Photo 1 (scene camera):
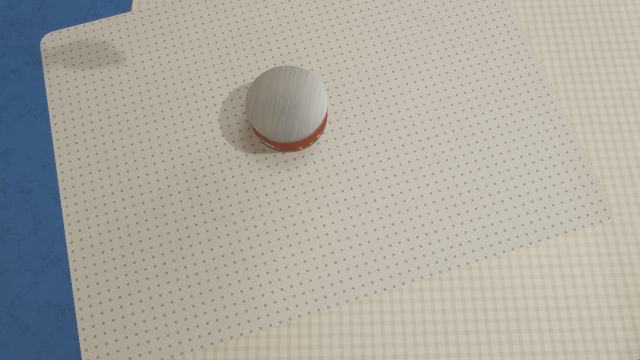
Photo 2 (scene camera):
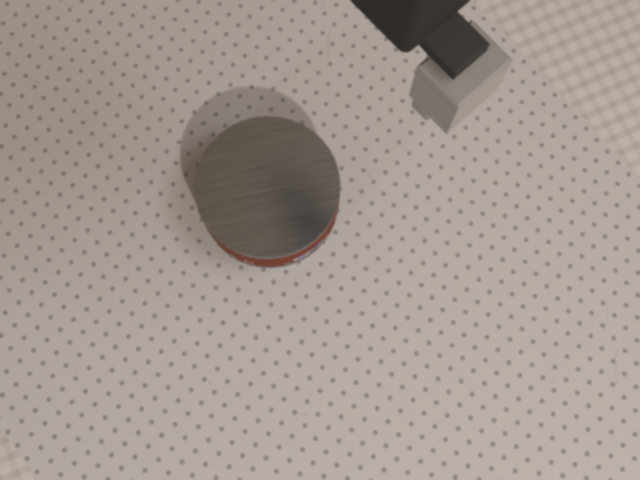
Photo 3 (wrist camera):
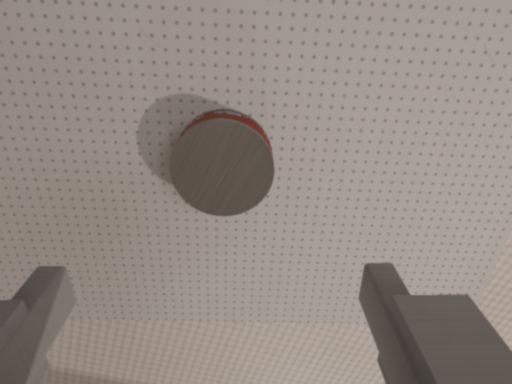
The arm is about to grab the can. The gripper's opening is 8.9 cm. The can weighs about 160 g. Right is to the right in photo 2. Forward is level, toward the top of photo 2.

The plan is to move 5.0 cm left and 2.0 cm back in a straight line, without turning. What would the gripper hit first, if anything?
Nothing
